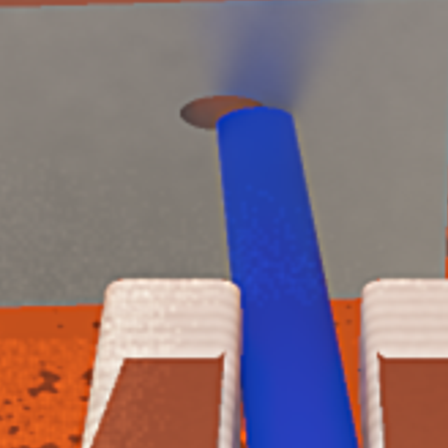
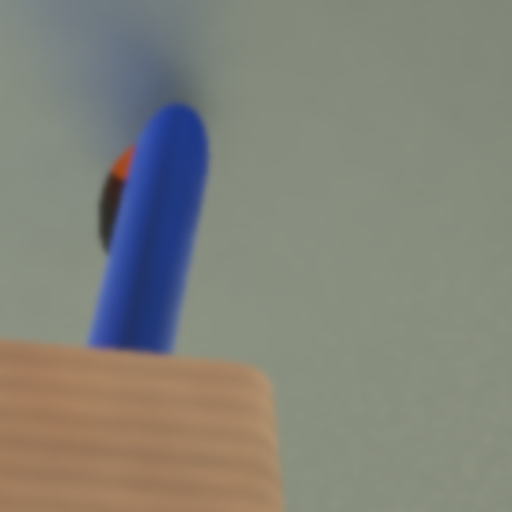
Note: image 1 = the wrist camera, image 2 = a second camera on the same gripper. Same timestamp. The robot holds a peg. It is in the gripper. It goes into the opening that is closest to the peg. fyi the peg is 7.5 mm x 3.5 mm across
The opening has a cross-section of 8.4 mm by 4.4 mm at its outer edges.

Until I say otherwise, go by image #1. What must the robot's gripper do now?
Tilt the peg's rear end 5° to the left and 11° away from the viewer, pivoting on its tip. Turn it 2° anticlockwise, as seen from its rear end. Shift the peg 3.0 mm to the left. Then push it straight in.
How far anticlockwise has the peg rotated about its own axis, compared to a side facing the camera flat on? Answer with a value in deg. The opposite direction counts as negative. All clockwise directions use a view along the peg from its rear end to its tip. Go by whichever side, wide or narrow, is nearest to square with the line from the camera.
-6
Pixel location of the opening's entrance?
(223, 113)
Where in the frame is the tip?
(254, 121)
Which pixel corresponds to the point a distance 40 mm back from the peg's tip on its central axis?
(299, 424)
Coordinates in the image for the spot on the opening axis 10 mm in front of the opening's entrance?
(218, 186)
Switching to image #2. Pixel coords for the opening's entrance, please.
(146, 207)
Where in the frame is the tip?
(169, 169)
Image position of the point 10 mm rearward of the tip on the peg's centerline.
(140, 298)
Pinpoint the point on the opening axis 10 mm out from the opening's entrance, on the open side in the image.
(153, 363)
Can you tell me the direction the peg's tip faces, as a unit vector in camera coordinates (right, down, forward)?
[0.16, -0.49, 0.86]
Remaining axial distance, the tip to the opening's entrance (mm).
0.6 mm
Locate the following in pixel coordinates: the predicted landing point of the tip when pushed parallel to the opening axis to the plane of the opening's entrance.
(168, 160)
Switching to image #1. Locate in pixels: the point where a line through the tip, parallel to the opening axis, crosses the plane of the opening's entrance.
(255, 117)
